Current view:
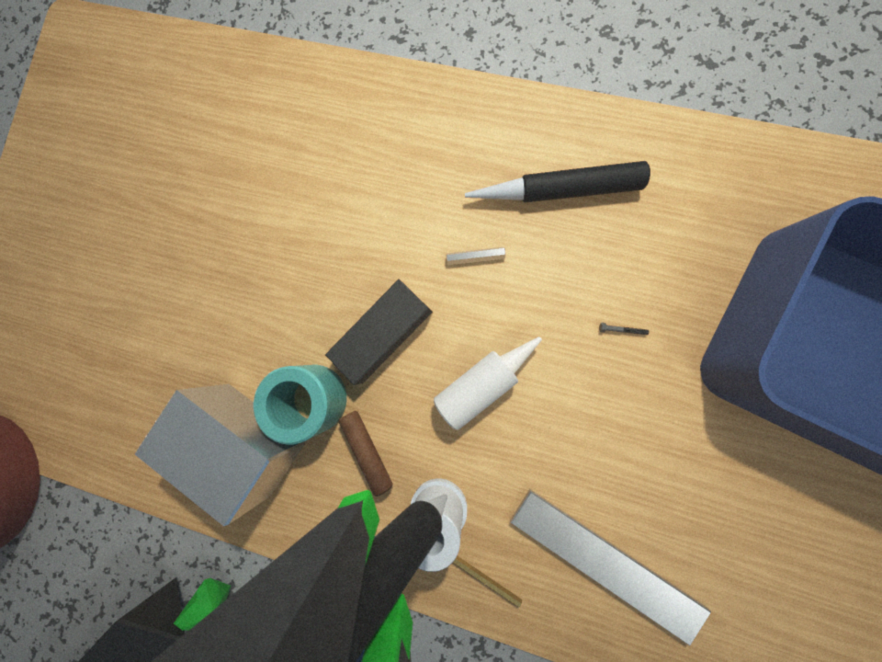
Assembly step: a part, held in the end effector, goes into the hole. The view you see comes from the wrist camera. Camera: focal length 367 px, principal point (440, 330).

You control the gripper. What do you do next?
Tilt the part's rear end 10 degrees to the right and 3 degrees further from the camera, pivoting on its tip. Shift the part 1 mm to the left and 23 mm further from the camera. Then push it straight in.
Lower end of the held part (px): (444, 496)
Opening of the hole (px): (430, 541)
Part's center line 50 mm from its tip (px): (404, 543)
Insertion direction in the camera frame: [0.10, 0.06, 0.99]
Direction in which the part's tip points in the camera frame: [0.25, 0.15, 0.96]
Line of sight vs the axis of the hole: 27 degrees
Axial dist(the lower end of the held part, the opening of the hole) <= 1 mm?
No
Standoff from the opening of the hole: 7 mm
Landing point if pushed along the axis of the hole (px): (446, 490)
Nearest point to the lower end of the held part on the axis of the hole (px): (427, 549)
